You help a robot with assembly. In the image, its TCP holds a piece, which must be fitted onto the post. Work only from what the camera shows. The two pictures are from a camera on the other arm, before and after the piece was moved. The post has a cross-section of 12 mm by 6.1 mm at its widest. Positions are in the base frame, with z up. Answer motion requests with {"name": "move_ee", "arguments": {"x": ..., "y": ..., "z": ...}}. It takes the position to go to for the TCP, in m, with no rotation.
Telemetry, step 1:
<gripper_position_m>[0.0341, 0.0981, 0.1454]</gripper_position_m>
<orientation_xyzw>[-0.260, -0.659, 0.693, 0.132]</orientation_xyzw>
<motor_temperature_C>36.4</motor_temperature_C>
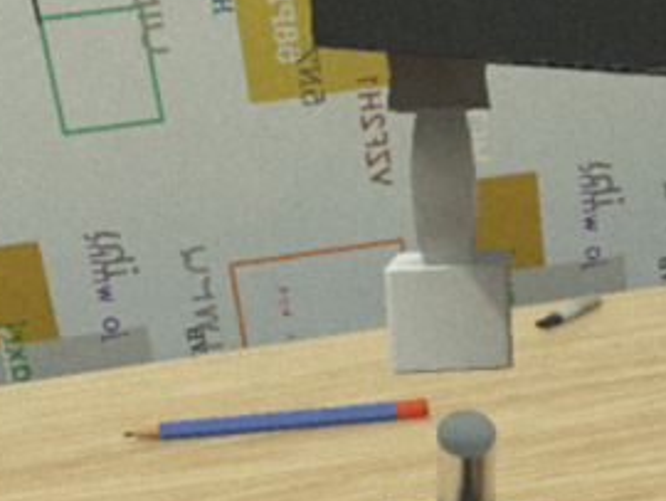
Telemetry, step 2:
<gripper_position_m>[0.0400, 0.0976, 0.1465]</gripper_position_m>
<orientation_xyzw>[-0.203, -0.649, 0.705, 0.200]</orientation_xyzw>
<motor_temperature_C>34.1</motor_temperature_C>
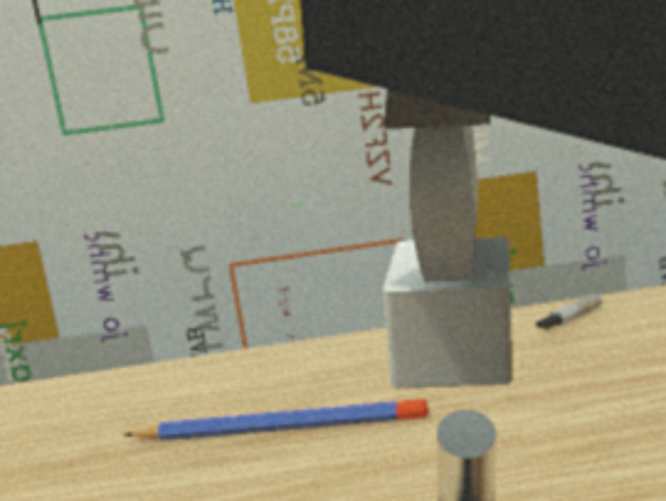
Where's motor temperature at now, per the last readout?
34.1 C
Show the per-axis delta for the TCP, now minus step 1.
[0.0059, -0.0005, 0.0011]
